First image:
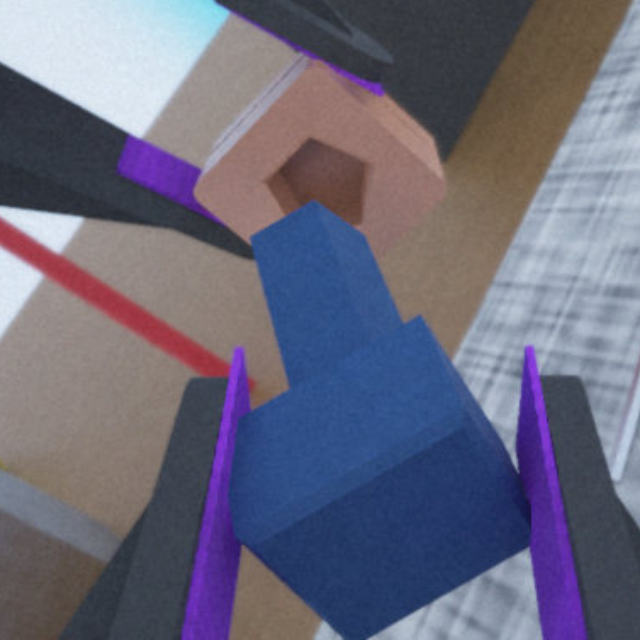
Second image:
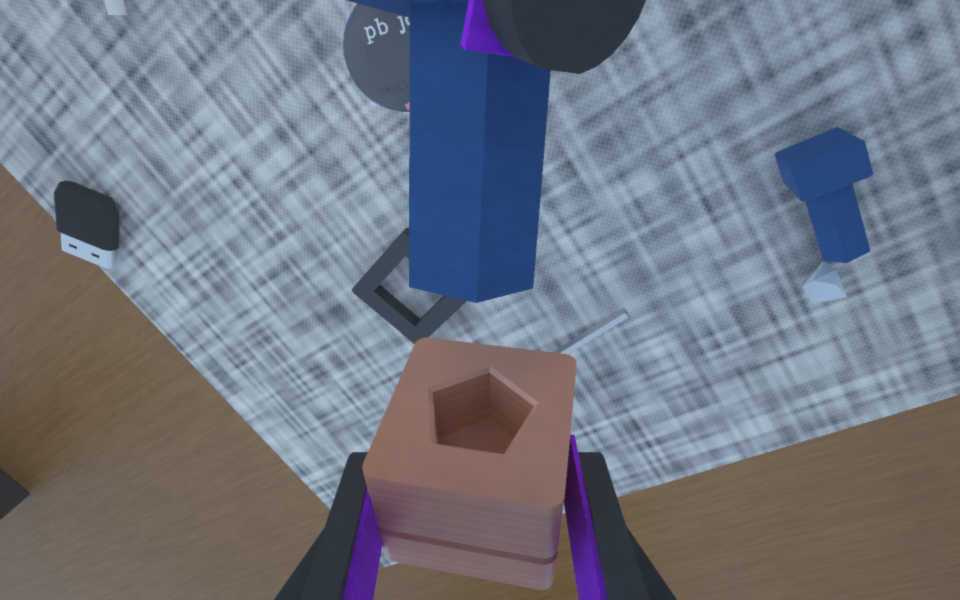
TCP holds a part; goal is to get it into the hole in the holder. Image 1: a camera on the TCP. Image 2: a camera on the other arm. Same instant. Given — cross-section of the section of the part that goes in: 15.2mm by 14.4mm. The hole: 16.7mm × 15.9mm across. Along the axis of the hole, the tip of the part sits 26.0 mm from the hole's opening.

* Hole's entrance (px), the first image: (320, 190)
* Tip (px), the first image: (305, 251)
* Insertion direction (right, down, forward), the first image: [-0.04, -0.28, 0.96]
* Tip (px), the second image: (470, 281)
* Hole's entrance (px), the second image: (478, 409)
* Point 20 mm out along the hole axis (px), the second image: (475, 310)
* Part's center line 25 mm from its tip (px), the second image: (478, 65)
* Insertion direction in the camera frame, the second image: [0.02, 0.79, 0.62]
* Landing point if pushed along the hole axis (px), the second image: (476, 417)
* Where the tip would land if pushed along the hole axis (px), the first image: (313, 183)
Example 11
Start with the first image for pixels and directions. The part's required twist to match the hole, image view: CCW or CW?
CCW
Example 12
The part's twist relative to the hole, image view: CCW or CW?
CW
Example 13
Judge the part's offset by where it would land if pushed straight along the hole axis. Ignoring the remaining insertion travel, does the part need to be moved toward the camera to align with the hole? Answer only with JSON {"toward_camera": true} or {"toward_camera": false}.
{"toward_camera": false}
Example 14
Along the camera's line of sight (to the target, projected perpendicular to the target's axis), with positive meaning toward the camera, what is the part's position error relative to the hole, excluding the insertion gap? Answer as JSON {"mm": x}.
{"mm": 1.1}
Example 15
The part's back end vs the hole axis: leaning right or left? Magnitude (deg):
Right, 16°
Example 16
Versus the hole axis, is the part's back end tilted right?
Yes
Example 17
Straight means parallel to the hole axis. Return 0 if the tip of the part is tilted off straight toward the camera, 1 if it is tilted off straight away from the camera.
0
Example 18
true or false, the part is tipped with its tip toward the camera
true
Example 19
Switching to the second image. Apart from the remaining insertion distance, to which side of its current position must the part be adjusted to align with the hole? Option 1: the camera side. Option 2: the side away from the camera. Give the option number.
2
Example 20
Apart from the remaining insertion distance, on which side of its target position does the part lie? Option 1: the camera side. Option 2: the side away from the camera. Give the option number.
1
